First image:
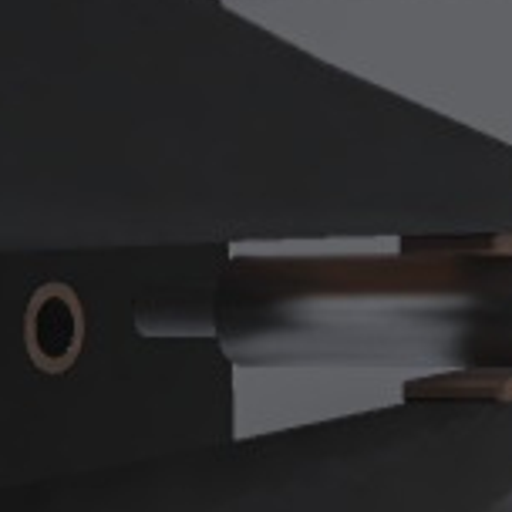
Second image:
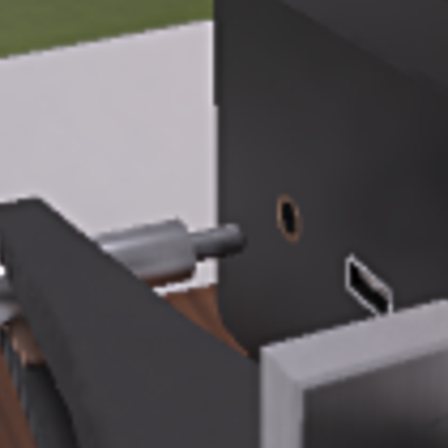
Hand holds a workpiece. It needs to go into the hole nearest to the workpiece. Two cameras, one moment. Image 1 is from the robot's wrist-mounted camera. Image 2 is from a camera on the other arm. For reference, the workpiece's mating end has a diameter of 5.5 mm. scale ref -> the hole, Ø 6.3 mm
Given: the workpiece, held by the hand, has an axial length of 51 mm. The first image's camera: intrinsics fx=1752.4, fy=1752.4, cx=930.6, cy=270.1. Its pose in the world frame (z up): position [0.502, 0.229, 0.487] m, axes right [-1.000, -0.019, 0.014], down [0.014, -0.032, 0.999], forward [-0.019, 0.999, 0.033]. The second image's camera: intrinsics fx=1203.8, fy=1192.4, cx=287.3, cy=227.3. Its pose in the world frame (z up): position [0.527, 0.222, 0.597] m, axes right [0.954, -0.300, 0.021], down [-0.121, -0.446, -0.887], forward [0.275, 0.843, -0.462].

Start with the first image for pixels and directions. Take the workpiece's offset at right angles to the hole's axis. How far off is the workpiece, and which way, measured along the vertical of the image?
1.7 mm toward the top

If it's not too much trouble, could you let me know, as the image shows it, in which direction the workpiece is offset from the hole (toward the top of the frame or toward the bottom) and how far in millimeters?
Toward the top of the frame, 1.7 mm

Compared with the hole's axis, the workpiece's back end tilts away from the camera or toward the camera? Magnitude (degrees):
Away, 1°

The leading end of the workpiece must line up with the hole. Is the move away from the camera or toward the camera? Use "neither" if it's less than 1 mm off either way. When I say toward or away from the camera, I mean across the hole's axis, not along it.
neither

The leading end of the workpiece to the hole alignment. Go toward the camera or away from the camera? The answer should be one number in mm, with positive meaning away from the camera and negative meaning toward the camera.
0.3
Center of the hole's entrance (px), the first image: (54, 327)
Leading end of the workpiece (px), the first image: (141, 309)
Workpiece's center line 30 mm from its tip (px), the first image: (426, 309)
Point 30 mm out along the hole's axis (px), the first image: (332, 326)
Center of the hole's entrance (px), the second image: (288, 218)
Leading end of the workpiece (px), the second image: (240, 237)
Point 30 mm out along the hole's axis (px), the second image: (133, 251)
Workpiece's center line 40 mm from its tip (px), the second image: (20, 283)
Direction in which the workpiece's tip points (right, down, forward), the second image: [0.89, -0.19, 0.41]
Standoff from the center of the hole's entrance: 9.8 mm
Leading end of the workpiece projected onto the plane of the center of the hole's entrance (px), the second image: (289, 227)
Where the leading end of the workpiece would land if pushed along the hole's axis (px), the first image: (52, 310)
